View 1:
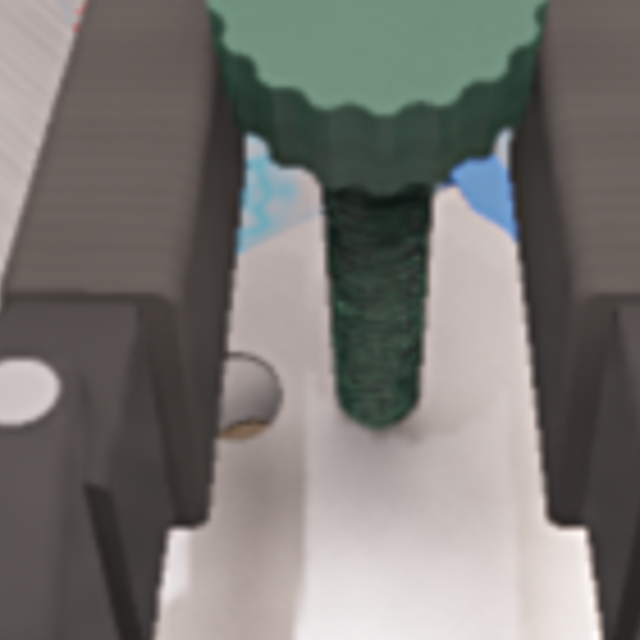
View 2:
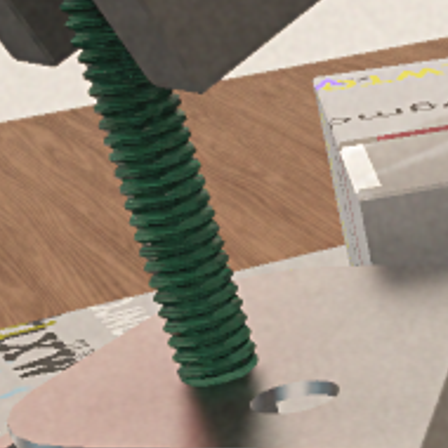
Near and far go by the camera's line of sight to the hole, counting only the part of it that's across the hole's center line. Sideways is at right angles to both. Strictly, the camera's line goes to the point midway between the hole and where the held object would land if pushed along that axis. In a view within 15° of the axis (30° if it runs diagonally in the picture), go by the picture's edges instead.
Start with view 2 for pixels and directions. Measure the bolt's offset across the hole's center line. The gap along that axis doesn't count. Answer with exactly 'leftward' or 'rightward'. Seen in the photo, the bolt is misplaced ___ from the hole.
leftward

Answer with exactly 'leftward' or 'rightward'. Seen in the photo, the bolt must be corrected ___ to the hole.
rightward

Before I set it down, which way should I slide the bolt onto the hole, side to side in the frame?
Right

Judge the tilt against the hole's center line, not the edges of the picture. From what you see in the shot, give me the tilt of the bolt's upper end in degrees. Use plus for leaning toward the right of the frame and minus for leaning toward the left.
-4°

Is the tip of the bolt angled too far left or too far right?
Too far right

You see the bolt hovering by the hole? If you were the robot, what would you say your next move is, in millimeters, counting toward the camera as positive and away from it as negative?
+13.5 mm

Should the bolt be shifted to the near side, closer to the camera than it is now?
Yes

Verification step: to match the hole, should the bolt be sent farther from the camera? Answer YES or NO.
NO

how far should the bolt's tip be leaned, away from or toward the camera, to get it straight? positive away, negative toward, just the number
-2°

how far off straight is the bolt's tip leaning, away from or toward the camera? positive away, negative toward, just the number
+2°
